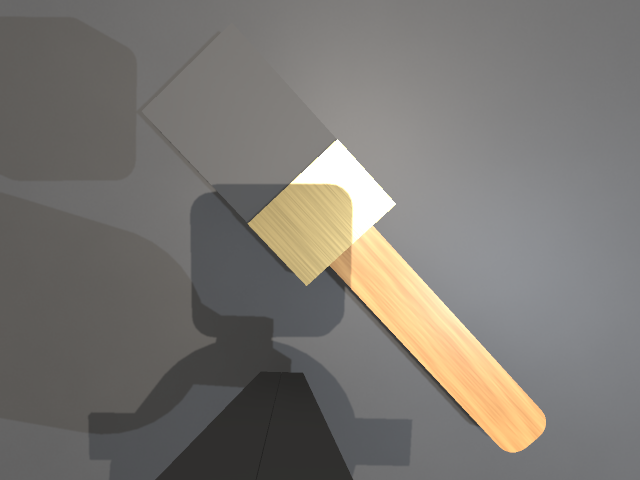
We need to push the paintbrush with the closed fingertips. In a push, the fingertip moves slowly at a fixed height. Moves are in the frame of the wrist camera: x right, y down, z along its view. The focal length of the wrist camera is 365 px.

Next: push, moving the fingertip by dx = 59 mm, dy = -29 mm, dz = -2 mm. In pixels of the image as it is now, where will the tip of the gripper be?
[460, 298]

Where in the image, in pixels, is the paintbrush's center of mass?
[343, 237]

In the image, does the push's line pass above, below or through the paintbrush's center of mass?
Below it

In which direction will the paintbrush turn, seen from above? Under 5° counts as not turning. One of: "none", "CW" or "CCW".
CCW
